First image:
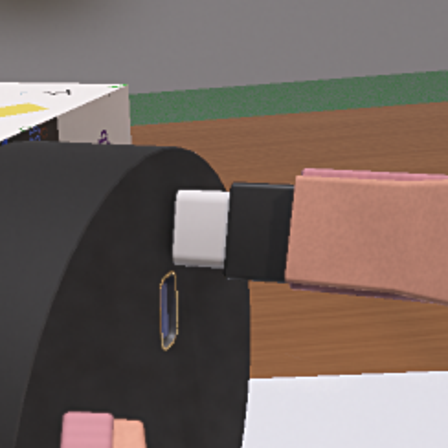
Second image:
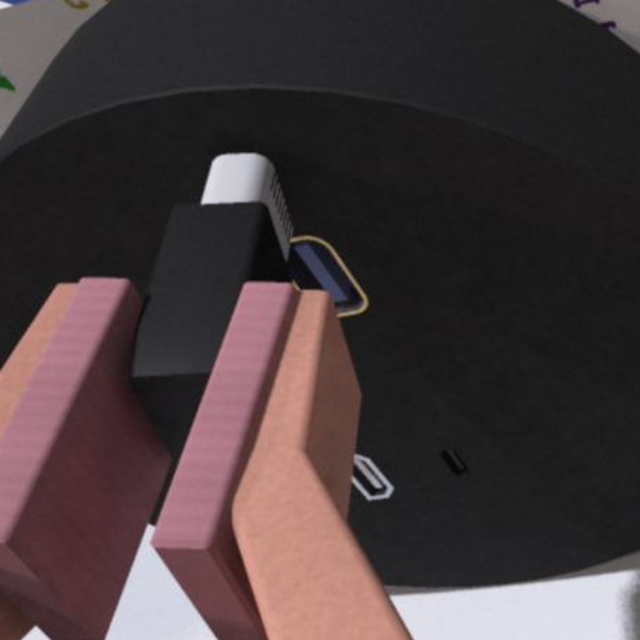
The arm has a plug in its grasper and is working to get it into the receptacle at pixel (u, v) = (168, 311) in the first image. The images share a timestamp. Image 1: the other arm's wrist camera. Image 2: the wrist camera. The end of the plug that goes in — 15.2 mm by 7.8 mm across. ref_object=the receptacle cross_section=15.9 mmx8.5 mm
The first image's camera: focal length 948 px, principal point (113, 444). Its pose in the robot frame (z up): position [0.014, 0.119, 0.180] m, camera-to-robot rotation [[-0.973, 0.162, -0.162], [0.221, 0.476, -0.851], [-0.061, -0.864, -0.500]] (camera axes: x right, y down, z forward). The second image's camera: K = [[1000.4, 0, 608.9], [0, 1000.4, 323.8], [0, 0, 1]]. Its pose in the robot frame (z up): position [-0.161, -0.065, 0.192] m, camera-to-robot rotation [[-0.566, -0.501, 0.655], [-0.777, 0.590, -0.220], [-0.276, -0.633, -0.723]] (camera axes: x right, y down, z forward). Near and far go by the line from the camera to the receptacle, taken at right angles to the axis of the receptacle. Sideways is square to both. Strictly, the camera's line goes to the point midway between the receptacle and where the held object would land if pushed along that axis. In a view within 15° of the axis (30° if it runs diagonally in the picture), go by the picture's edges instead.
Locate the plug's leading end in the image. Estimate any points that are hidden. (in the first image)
(178, 227)

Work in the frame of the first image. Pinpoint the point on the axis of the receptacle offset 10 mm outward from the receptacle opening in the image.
(212, 316)

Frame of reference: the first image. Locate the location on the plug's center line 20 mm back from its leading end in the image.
(275, 233)

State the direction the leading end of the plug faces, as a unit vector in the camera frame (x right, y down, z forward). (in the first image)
[-0.95, -0.12, 0.30]

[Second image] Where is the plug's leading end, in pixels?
(253, 197)

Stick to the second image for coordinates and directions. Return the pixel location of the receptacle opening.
(320, 278)

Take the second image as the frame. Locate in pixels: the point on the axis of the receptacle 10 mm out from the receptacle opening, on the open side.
(305, 329)

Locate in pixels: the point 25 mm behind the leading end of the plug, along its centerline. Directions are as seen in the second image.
(221, 340)

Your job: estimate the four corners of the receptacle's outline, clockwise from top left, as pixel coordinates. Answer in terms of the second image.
(267, 246), (320, 235), (370, 308), (320, 317)

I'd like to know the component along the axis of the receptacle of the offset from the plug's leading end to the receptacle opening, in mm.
2.5 mm

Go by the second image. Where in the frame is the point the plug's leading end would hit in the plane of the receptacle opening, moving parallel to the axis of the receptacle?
(258, 185)

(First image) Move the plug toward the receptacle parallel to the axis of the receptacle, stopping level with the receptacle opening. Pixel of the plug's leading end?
(167, 226)

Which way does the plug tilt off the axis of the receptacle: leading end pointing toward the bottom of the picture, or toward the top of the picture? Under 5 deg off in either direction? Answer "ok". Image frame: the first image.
ok

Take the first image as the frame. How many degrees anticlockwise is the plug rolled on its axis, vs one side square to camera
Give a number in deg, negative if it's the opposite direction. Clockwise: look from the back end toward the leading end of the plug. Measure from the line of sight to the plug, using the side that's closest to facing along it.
2

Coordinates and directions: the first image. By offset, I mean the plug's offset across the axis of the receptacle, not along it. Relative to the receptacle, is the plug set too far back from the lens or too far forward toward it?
Too far forward toward the lens, 6.0 mm.

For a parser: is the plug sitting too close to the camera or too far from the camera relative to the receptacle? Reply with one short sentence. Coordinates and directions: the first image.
It is too close to the camera.

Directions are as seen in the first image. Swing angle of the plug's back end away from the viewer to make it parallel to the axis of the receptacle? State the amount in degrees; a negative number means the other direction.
-6

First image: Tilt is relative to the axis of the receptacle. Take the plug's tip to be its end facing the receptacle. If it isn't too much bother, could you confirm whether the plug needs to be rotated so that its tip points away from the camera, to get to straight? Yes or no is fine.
Yes

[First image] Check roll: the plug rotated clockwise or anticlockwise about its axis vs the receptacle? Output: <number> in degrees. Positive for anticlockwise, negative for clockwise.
-17

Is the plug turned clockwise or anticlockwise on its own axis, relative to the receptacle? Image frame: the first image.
Clockwise

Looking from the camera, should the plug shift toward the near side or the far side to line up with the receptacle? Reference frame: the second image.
Far side

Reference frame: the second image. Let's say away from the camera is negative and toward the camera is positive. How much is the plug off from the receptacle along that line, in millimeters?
+14.3 mm
